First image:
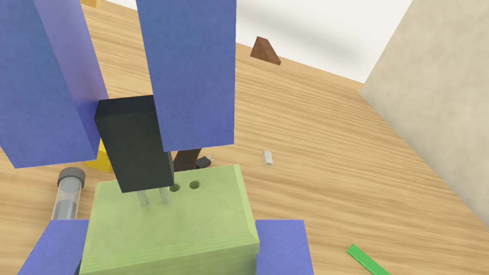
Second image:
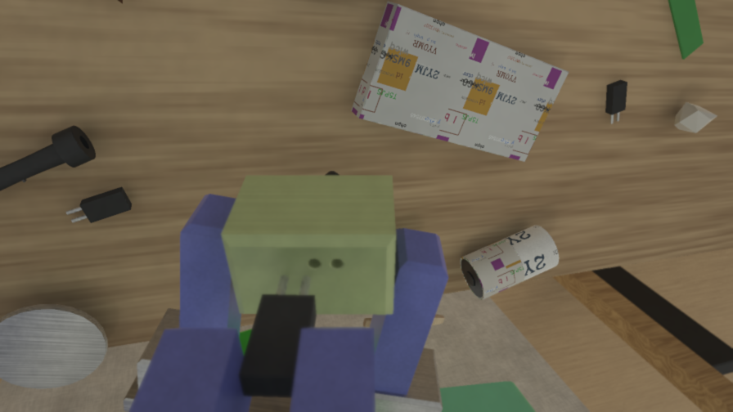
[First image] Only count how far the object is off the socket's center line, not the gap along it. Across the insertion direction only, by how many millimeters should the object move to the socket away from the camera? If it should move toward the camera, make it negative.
+3 mm
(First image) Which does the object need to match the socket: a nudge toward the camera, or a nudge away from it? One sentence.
It needs a nudge away from the camera.
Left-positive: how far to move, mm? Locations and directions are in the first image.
-8 mm
